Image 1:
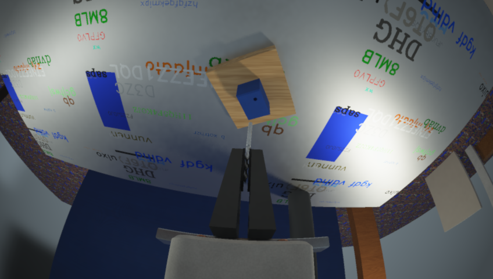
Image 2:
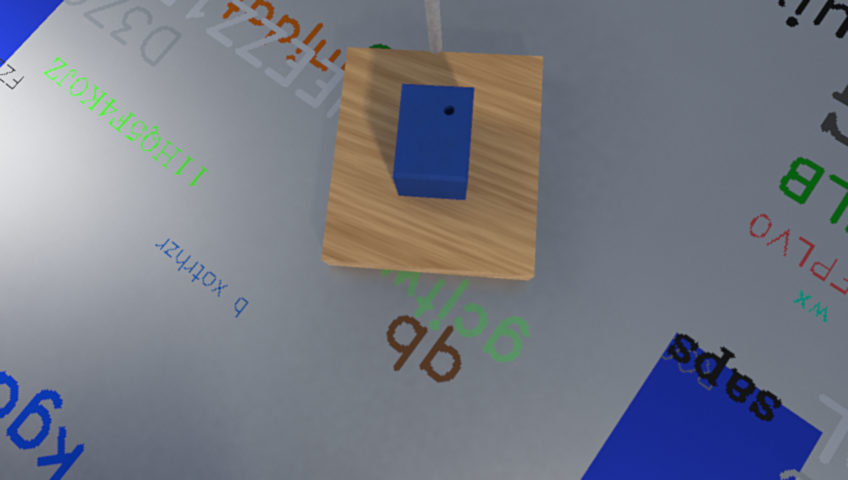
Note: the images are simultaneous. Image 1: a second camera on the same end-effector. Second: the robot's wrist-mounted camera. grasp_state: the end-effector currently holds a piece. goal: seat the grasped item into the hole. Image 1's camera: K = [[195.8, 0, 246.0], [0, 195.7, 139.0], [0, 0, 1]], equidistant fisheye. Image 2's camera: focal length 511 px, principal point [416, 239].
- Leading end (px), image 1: [250, 123]
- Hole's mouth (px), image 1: [255, 99]
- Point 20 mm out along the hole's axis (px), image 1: [255, 112]
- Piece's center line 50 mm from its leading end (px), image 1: [245, 176]
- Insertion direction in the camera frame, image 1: [0.04, -0.73, 0.69]
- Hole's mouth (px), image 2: [449, 109]
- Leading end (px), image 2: [436, 48]
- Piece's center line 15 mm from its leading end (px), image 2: [432, 9]
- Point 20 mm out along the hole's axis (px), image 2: [449, 77]
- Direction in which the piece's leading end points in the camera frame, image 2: [0.09, 0.22, 0.97]
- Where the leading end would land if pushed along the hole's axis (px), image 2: [438, 107]
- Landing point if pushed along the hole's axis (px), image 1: [251, 99]
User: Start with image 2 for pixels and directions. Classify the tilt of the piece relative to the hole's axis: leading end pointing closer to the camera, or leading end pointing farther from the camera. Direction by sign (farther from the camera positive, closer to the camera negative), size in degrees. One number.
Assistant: -1
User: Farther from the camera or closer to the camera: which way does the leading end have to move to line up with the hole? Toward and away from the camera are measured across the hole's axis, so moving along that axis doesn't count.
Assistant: Closer
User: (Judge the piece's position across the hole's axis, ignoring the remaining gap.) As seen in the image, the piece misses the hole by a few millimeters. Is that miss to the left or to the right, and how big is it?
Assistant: To the left, 3.5 mm
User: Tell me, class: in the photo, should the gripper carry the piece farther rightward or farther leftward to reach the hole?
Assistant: It should carry it farther rightward.
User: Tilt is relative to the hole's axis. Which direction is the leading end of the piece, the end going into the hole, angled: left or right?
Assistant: right
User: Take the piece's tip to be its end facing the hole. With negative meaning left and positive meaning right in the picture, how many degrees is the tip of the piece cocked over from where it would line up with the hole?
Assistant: 2°
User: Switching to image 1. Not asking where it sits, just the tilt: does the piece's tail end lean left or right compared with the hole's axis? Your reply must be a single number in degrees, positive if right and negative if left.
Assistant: -2
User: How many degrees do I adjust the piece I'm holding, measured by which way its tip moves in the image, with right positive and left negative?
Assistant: -2°
